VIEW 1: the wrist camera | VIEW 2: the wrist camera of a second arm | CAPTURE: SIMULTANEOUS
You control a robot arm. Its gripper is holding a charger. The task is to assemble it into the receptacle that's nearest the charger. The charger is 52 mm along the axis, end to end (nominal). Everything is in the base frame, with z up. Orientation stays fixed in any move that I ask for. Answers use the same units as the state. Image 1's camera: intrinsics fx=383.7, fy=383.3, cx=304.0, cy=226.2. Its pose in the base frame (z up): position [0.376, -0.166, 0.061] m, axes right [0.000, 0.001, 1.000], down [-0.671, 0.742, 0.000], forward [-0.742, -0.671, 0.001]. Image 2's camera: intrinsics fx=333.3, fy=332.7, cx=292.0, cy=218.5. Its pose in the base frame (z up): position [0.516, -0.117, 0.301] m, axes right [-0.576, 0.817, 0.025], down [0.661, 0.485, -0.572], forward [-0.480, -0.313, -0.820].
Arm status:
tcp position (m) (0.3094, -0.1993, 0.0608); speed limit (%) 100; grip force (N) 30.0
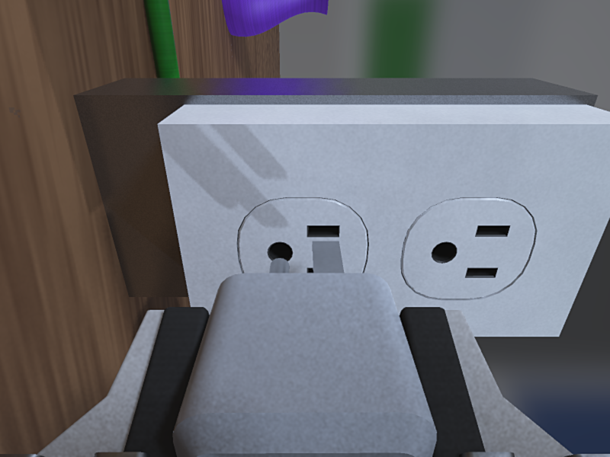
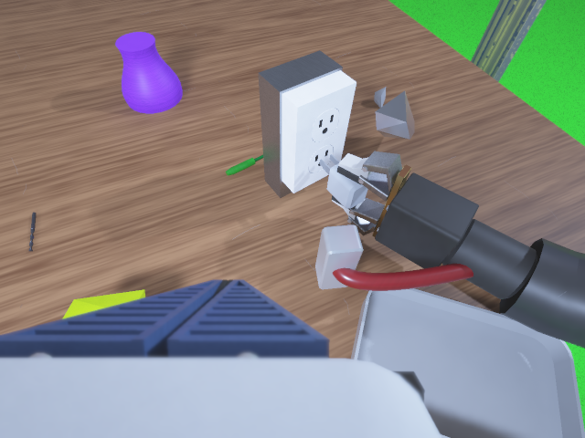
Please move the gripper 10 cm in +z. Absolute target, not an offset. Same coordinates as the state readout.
(0.3094, -0.1993, 0.1608)
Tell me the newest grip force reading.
30.0 N
